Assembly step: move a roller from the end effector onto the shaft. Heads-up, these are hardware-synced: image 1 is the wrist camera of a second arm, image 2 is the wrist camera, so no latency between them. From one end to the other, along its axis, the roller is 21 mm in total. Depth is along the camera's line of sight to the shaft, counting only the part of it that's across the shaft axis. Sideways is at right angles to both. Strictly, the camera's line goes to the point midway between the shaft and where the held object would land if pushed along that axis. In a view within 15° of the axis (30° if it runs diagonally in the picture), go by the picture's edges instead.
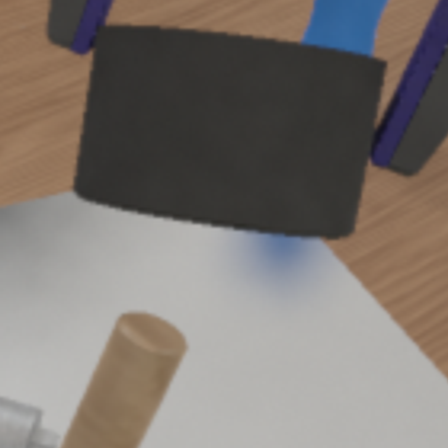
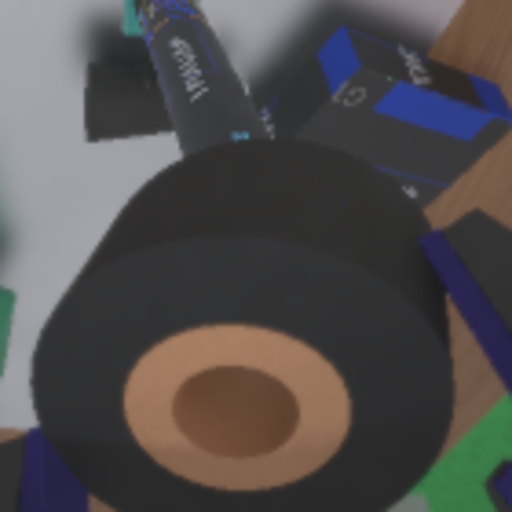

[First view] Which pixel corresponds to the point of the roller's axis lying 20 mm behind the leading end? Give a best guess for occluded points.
(237, 55)
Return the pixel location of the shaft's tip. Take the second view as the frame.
(293, 307)
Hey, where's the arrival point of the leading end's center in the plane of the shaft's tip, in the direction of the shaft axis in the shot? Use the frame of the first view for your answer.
(174, 289)
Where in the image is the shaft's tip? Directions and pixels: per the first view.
(154, 329)
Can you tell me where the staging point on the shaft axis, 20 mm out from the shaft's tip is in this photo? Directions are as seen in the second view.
(339, 416)
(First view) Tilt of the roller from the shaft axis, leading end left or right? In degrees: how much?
right, 15°
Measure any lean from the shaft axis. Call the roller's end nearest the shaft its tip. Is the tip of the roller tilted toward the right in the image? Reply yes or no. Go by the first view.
yes
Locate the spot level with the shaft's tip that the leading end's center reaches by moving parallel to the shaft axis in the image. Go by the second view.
(247, 232)
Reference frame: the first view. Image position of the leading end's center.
(209, 215)
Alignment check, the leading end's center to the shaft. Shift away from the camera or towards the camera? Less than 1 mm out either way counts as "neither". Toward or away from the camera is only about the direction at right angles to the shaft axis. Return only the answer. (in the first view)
towards
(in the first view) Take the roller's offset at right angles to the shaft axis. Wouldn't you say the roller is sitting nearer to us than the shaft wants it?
No
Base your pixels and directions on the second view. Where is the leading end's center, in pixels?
(269, 289)
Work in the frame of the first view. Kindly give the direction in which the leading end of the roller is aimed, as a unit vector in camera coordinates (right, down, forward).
[-0.13, 0.98, 0.18]
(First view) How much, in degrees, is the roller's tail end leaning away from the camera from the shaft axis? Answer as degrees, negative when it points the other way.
15
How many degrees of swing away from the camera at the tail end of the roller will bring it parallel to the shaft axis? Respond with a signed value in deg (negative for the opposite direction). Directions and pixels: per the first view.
-15
